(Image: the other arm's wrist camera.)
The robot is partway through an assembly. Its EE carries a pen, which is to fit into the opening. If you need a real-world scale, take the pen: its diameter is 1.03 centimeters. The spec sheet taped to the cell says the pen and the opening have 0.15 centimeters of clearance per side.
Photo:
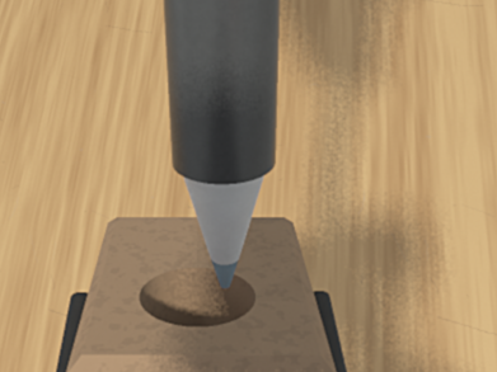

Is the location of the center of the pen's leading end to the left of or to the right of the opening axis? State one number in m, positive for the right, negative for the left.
0.003
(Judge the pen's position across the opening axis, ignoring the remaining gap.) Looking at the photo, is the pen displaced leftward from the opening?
No
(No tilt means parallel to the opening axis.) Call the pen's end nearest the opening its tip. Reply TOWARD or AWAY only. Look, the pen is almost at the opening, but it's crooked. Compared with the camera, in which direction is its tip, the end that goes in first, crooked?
AWAY
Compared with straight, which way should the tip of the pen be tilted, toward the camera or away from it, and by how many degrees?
Toward the camera, 6°
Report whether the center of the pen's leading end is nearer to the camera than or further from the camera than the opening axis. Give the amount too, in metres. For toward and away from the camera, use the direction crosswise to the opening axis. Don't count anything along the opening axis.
0.002 m nearer
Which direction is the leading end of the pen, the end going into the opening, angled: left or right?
right
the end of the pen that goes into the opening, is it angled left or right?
right
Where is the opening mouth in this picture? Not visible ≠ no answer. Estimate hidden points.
(197, 295)
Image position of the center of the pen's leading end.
(225, 285)
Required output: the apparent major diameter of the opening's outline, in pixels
116
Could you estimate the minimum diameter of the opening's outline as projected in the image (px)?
59
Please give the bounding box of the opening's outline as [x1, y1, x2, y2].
[139, 267, 255, 326]
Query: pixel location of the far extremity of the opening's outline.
(198, 267)
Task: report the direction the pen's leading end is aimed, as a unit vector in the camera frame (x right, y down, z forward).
[0.04, 0.86, 0.51]
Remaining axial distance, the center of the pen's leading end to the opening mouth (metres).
0.002 m
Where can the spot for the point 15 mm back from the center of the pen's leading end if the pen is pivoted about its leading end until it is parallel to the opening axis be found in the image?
(227, 156)
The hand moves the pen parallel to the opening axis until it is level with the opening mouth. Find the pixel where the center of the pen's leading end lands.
(224, 304)
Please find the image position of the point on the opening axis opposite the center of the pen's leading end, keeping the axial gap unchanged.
(197, 276)
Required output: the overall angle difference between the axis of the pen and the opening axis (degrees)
6
